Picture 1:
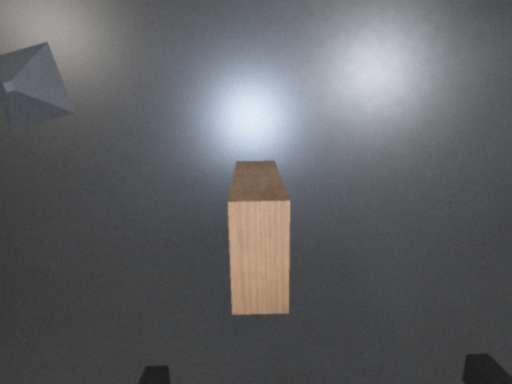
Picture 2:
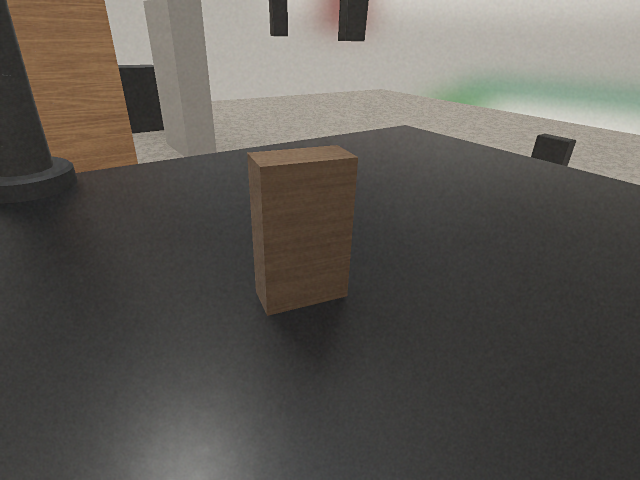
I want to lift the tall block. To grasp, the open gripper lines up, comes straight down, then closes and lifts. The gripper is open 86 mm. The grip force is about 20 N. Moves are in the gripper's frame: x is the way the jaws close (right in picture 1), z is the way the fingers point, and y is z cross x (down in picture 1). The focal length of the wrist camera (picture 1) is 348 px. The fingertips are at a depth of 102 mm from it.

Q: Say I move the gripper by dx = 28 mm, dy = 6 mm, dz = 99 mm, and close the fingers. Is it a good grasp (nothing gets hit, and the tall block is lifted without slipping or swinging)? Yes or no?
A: No

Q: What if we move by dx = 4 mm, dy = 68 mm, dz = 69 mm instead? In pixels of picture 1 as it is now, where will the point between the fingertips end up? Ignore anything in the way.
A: (299, 378)
